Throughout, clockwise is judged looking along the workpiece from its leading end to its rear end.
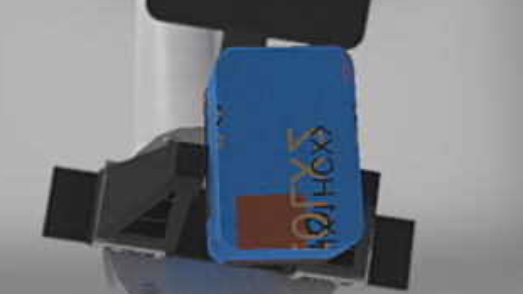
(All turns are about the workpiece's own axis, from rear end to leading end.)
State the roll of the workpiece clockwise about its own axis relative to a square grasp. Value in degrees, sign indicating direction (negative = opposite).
-9.8
